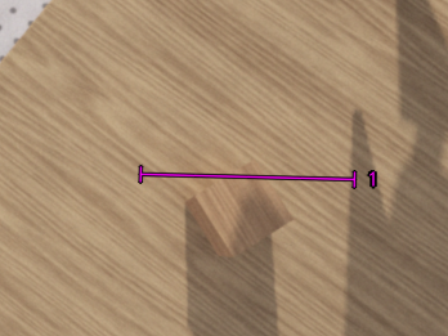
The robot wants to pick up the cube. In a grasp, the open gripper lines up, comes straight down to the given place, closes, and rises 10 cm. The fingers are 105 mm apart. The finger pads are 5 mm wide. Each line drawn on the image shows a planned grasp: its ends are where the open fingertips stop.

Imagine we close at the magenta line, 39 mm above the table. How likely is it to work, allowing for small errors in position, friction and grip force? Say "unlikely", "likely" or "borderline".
unlikely
